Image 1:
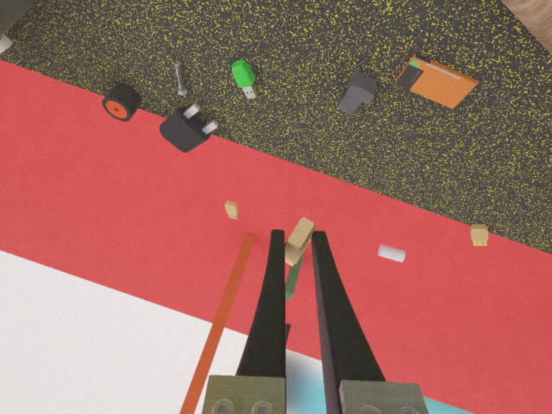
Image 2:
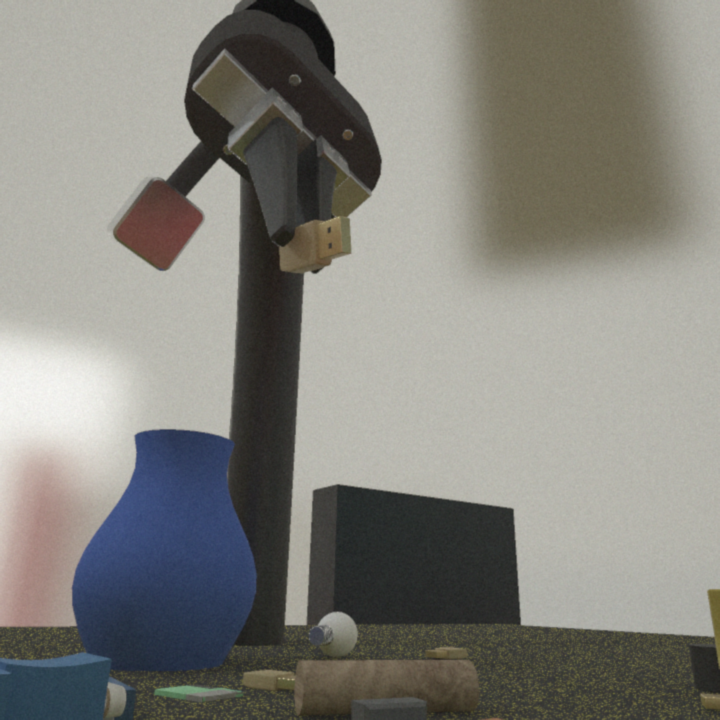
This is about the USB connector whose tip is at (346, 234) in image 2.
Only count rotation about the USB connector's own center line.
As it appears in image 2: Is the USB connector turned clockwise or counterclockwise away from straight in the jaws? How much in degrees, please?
counterclockwise, 30°
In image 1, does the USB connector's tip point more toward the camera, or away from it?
away
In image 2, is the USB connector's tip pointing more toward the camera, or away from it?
toward
